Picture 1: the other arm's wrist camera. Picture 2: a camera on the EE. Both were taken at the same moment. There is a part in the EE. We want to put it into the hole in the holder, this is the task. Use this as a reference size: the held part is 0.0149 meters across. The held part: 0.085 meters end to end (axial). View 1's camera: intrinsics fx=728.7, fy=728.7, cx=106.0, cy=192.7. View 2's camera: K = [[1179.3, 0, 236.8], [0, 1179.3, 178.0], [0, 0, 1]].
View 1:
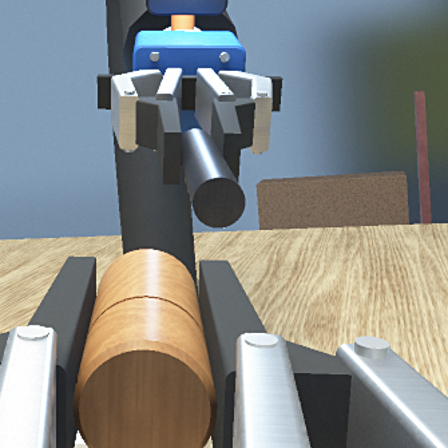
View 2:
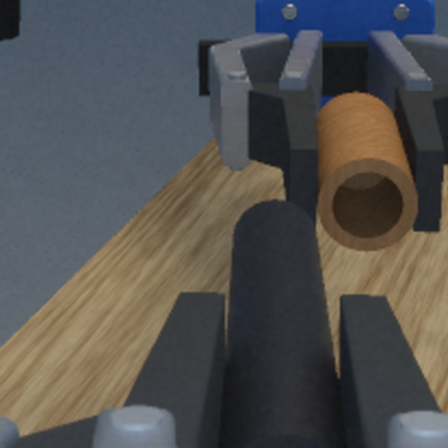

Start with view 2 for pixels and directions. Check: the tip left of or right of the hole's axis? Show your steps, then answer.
Tip at (274, 239), hole at (367, 205)
Gap along the axis ≈ 48.6 mm
Pushed straight in, it lands at (277, 152)
Its miss has a component of 85.8 px left
Scale that way ≈ 4.63 px/mm
Offset = 85.8 / 4.63 = 18.5 mm
Answer: left
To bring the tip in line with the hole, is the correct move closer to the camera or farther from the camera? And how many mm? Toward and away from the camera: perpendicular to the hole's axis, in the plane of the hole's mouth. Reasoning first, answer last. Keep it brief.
View 2: tip at (274, 239), hole at (367, 205)
View 1: tip at (219, 203), hole at (146, 296)
Let g be the gap along the axis, d the offset away from view 2's camera, and s the offset to the right in view 2
s ≈ -18.5 mm
In view 2 it looks 3.2 mm out along the axis: 0.36 g + 0.93 d + 0.09 s = 3.2
In view 1 it looks 26.9 mm out along the axis: 0.32 g - 0.94 d + 0.09 s = 26.9
Solving: g = 49.0 mm, d = -13.7 mm
Answer: farther, 13.7 mm
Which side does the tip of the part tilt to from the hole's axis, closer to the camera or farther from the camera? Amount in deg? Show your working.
If it were straight, the part would be seen about 23° from end-on
It's seen about 19° from end-on
Its back end leans 23 - 19 = 4° closer to the camera, so its tip points farther from the camera
Answer: farther, 4 deg
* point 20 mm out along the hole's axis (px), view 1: (147, 271)
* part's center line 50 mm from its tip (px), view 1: (203, 165)
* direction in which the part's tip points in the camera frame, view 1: [-0.04, 0.25, -0.97]
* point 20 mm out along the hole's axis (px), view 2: (374, 241)
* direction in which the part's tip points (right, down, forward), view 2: [0.02, -0.28, 0.96]
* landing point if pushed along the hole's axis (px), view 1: (239, 246)
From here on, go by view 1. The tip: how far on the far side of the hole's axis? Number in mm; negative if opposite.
-7.6
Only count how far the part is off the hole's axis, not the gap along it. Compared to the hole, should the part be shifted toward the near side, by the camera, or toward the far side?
Toward the far side, 7.6 mm.
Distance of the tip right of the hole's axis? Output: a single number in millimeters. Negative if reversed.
21.9
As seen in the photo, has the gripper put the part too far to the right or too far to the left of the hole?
It has put it too far to the right.
